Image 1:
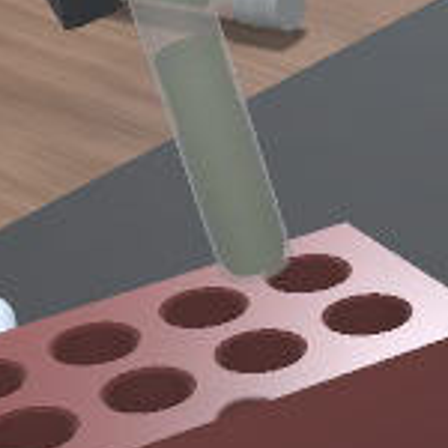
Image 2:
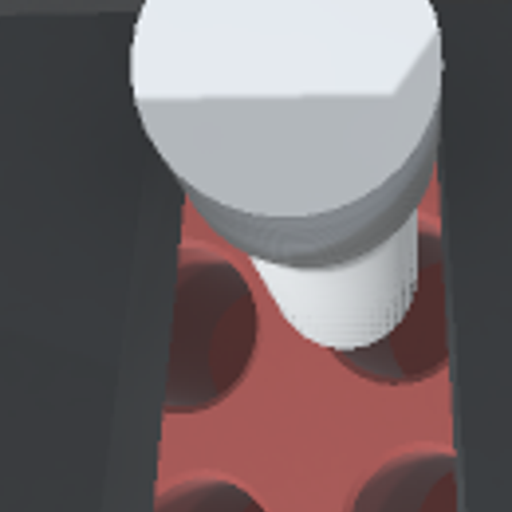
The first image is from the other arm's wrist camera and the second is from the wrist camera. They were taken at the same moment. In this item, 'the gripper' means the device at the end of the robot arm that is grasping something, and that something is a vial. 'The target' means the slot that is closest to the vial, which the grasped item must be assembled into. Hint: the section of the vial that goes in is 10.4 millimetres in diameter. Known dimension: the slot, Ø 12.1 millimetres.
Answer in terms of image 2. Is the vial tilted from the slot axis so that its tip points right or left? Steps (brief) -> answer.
Tip at [344, 273]
50 mm back along its center line: [301, 118]
If it were straight, that would be at [100, 132]
The difference has a component of 196.4 px right
At about 20.77 px/mm, that's 196.4 / 20.77 = 9.5 mm
Its back end leans asin(9.5 / 50) = 11° that way, so its tip points left
Answer: left

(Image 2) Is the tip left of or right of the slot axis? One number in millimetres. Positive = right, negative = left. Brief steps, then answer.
Tip at [344, 273], slot at [394, 293]
Gap along the axis ≈ 13.2 mm
Pushed straight in, it lands at [382, 295]
Its miss has a component of 12.3 px left
Scale that way ≈ 12.6 px/mm
Offset = 12.3 / 12.6 = 1.0 mm
Answer: -1.0

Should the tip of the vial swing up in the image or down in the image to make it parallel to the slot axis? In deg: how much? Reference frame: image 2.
0 degrees

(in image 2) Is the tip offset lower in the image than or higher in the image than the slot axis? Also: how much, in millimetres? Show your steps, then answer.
Tip at [344, 273], slot at [394, 293]
Gap along the axis ≈ 13.2 mm
Pushed straight in, it lands at [382, 295]
Its miss has a component of 0.8 px down in the image
Scale that way ≈ 13.4 px/mm
Offset = 0.8 / 13.4 = 0.1 mm
Answer: lower, 0.1 mm
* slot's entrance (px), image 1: [260, 350]
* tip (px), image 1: [257, 265]
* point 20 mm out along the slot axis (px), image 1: [245, 222]
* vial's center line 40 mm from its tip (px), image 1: [173, 8]
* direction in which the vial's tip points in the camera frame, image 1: [0.20, 0.84, 0.51]
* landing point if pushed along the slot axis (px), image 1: [266, 348]
